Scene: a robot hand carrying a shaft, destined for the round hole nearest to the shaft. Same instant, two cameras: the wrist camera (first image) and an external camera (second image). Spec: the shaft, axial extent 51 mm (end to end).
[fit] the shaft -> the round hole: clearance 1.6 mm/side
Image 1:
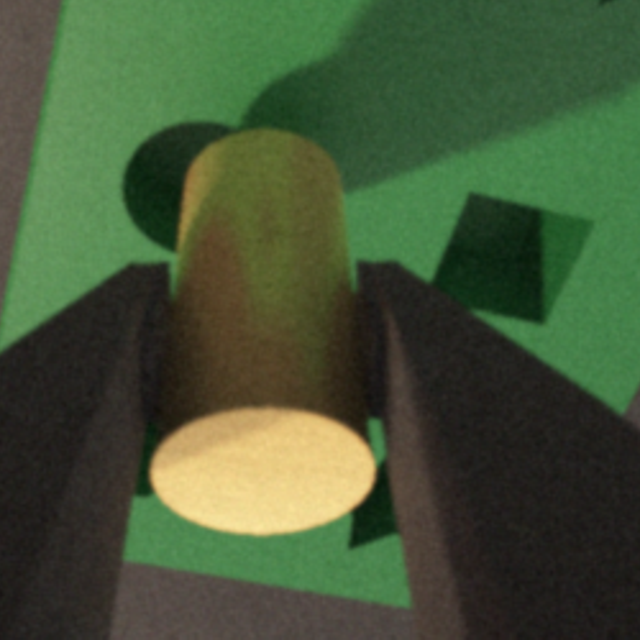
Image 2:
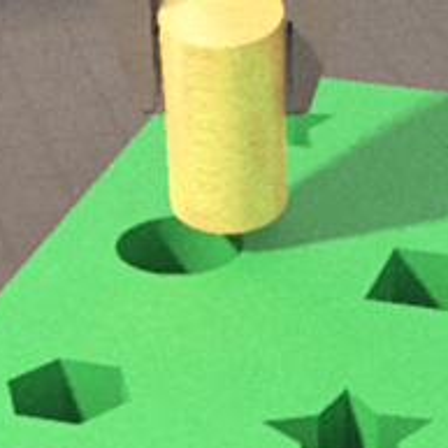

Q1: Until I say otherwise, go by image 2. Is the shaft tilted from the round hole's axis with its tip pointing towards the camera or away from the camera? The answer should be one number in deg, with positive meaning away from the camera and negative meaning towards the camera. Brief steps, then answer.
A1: If it were straight, the shaft would be seen about 64° from end-on
It's seen about 54° from end-on
Its tail end leans 64 - 54 = 10° towards the camera, so its tip points away from the camera
Answer: +10
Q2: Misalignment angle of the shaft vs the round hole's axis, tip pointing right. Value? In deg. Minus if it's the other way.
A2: +1
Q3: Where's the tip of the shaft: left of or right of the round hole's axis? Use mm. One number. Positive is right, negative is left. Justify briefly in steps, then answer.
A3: Tip at (229, 197), round hole at (179, 244)
Gap along the axis ≈ 9.4 mm
Pushed straight in, it lands at (230, 233)
Its miss has a component of 50.9 px right
Scale that way ≈ 4.12 px/mm
Offset = 50.9 / 4.12 = 12.4 mm
Answer: +12.4
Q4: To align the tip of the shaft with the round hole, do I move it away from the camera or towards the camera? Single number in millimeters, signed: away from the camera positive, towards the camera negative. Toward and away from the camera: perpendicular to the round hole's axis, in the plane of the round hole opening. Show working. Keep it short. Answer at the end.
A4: Image 2: tip at (229, 197), round hole at (179, 244)
Image 1: tip at (263, 190), round hole at (202, 192)
Let g be the gap along the axis, d the offset away from image 2's camera, and s the offset to the right in image 2
s ≈ 12.4 mm
In image 2 it looks 10.8 mm out along the axis: 0.89 g + 0.46 d - 0.01 s = 10.8
In image 1 it looks -1.4 mm out along the axis: 0.55 g - 0.81 d - 0.18 s = -1.4
Solving: g = 9.5 mm, d = 5.4 mm
Answer: -5.4
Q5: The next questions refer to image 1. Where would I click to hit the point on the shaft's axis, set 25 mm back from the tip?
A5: (263, 304)
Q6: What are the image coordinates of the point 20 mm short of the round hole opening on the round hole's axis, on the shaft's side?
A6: (194, 258)
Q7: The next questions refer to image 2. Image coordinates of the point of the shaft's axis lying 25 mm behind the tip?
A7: (225, 110)
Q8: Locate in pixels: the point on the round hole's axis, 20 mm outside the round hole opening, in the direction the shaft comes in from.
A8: (176, 169)
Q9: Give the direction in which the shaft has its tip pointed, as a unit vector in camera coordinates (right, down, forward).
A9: [0.04, 0.71, 0.71]
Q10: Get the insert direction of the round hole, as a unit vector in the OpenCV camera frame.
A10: [0.02, 0.82, 0.57]
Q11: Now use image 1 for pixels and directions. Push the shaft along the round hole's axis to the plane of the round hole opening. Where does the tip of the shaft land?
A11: (263, 162)
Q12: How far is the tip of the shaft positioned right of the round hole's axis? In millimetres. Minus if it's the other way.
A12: +11.4
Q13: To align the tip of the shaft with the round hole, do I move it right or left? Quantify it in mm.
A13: 11.4 mm left
